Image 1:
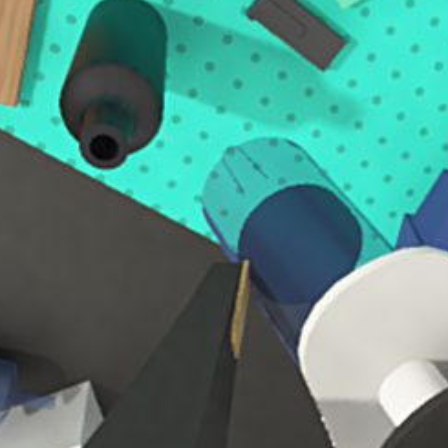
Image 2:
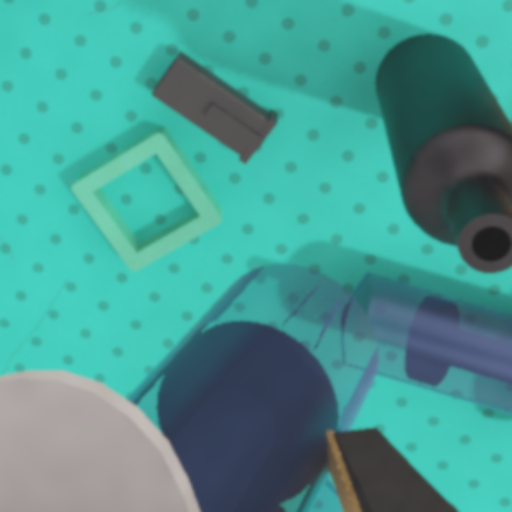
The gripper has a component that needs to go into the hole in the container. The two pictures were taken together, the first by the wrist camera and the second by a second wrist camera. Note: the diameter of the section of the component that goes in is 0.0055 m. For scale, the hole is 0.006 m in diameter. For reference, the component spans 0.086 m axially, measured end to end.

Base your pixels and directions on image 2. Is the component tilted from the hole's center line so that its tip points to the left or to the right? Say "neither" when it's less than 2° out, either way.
right
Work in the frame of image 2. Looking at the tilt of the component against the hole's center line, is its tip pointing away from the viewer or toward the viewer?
away
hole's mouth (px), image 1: (104, 147)
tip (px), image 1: (232, 155)
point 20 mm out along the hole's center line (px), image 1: (95, 189)
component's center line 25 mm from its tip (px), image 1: (280, 218)
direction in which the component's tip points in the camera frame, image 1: [-0.44, -0.56, 0.70]
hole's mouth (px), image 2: (491, 244)
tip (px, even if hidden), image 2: (324, 298)
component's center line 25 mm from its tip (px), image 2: (271, 376)
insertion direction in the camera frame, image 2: [0.12, -0.33, 0.94]
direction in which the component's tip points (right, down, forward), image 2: [0.41, -0.24, 0.88]
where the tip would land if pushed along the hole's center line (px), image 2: (323, 260)
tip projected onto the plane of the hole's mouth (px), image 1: (229, 132)
